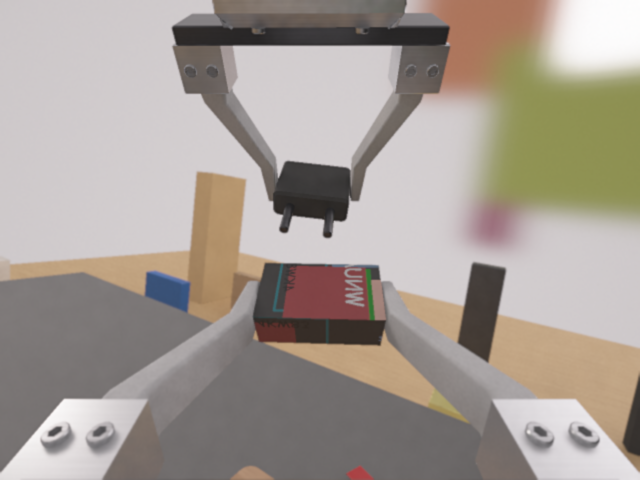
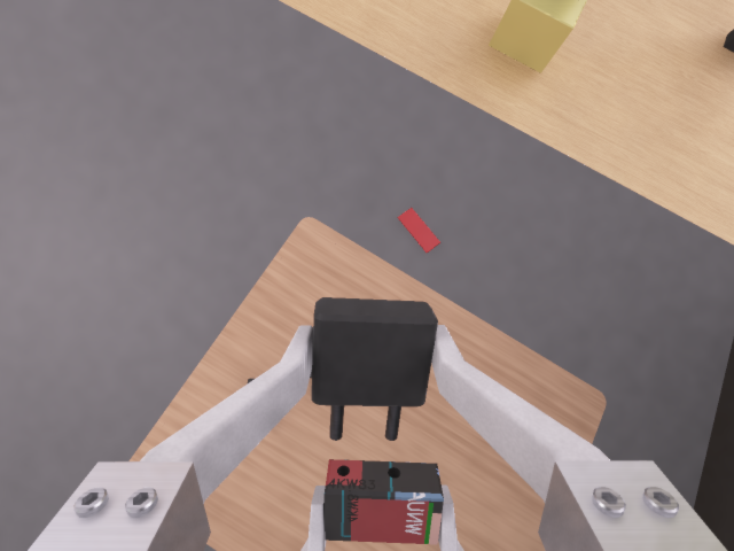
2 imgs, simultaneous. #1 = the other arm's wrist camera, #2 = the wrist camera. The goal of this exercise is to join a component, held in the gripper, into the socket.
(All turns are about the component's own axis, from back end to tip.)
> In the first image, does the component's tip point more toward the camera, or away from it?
toward

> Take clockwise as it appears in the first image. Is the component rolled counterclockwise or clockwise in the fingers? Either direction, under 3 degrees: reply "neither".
clockwise

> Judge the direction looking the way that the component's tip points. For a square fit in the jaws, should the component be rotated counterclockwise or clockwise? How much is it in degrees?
4 degrees clockwise

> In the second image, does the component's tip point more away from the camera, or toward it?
away

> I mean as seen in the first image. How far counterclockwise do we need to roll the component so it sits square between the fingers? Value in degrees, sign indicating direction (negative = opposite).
4
